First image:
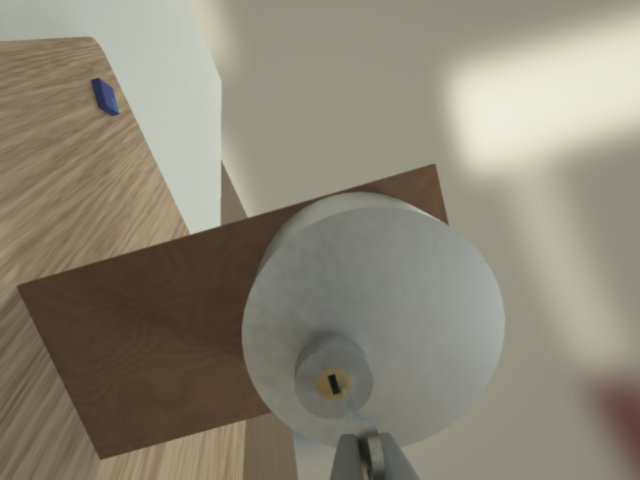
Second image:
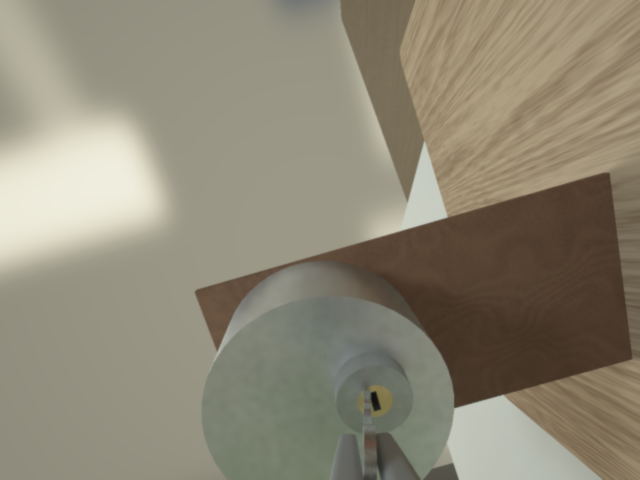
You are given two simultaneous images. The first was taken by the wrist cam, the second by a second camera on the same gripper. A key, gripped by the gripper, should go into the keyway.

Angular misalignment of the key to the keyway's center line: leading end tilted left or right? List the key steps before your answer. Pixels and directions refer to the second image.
Leading end at x=366, y=392
30 mm back along its center line: x=368, y=448
If it were straight, that would be at x=379, y=445
The difference has a component of 11.9 px left
At about 3.02 px/mm, that's 11.9 / 3.02 = 3.9 mm
Its tail end leans asin(3.9 / 30) = 7° that way, so its leading end points right
Answer: Right
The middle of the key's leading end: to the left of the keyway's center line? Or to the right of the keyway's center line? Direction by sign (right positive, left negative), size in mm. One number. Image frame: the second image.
-2.4
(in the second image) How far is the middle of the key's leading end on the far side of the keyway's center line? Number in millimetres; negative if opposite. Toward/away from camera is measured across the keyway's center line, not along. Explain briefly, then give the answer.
The second image: leading end at x=366, y=392, keyway at x=375, y=401
The first image: leading end at x=343, y=394, keyway at x=334, y=384
Let g be the gap along the axis, d the offset away from the second image's camera, and s the offset to the right in the second image
s ≈ -2.4 mm
In the second image it looks -3.9 mm out along the axis: 0.58 g + 0.82 d + 0.01 s = -3.9
In the first image it looks 4.1 mm out along the axis: 0.53 g - 0.84 d + 0.12 s = 4.1
Solving: g = 0.4 mm, d = -5.0 mm
Answer: -5.0
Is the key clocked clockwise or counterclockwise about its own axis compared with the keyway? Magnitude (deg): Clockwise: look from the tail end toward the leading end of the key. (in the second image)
Clockwise, 16°
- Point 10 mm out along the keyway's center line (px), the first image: x=335, y=399
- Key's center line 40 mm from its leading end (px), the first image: x=371, y=464
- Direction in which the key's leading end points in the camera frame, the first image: [-0.16, -0.18, 0.97]
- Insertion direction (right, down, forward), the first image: [-0.04, -0.22, 0.97]
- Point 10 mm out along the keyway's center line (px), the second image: x=379, y=417
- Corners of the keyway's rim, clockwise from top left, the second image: x=368, y=392, x=376, y=390, x=381, y=409, x=373, y=411
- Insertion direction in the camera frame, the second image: [-0.04, -0.22, 0.97]
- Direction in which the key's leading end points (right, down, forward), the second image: [0.09, -0.26, 0.96]
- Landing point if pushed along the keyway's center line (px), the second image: x=366, y=392
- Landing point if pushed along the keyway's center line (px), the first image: x=343, y=393
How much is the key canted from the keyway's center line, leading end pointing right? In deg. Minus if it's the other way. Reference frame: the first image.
-7
